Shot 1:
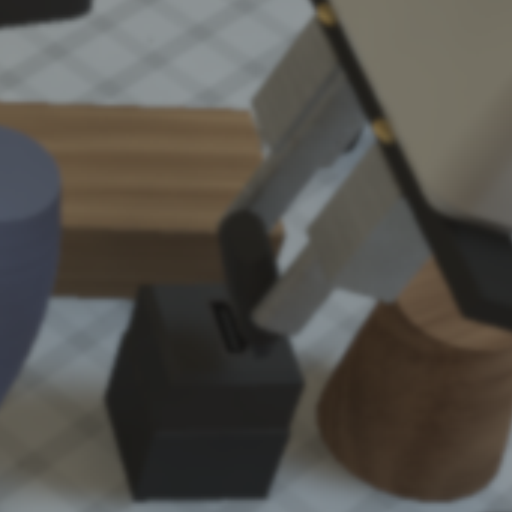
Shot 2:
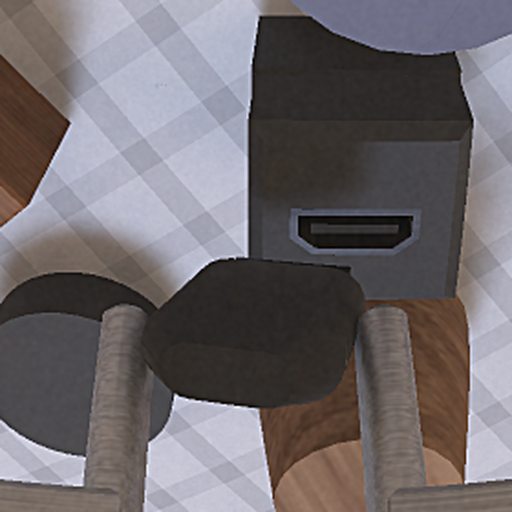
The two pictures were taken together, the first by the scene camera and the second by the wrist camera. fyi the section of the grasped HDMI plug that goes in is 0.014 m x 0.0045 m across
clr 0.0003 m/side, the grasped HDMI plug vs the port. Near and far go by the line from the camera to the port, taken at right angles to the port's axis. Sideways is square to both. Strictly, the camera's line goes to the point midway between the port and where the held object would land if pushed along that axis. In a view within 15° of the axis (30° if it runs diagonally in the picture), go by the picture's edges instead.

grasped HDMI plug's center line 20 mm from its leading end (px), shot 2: (258, 329)
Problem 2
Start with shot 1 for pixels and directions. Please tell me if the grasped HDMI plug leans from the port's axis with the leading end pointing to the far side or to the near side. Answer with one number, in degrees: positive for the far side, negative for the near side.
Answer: 18
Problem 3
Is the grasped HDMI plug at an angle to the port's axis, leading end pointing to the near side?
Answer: no
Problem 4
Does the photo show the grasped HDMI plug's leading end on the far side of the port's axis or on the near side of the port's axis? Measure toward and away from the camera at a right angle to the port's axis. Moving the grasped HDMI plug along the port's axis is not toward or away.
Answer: near side
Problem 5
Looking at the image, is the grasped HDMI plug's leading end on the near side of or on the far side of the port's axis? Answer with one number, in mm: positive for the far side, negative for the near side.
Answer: -6.0
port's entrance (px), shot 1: (230, 327)
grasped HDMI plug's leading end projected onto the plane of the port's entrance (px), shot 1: (248, 355)
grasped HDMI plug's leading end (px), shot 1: (258, 327)
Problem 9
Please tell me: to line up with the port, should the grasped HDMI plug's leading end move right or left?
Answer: left
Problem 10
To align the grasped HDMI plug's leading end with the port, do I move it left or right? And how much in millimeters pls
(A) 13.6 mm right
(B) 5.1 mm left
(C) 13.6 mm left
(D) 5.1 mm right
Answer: B
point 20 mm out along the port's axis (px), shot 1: (253, 258)
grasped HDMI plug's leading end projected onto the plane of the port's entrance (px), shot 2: (294, 242)
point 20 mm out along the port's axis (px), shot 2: (361, 326)
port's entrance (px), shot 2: (354, 232)
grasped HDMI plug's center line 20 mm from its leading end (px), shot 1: (251, 275)
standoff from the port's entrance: 8.1 mm
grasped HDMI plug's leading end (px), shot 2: (293, 278)
